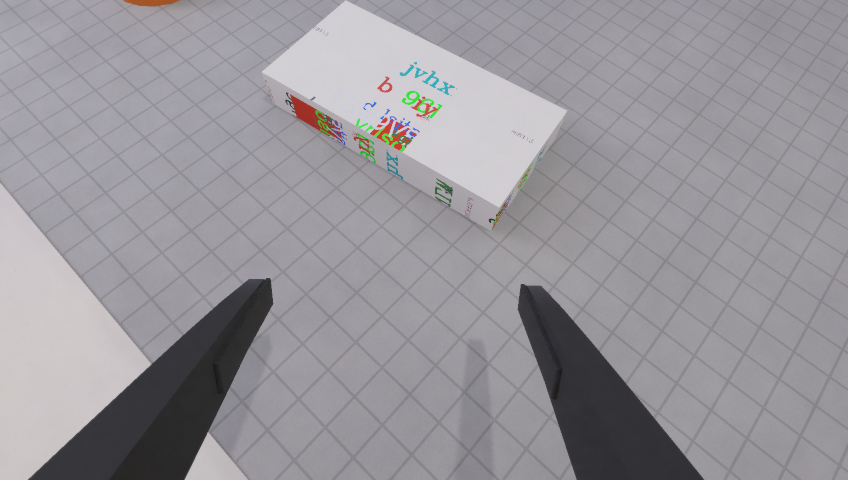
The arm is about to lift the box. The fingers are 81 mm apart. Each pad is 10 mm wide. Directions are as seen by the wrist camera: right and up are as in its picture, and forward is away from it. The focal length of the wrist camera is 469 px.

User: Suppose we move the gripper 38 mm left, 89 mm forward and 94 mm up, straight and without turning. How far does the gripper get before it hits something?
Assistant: About 111 mm

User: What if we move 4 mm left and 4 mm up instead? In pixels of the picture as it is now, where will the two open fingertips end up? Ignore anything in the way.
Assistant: [260, 277] and [507, 283]

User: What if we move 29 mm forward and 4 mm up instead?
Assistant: [296, 272] and [504, 277]

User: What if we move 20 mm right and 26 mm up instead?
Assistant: [332, 212] and [578, 219]

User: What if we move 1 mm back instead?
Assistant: [271, 291] and [519, 297]
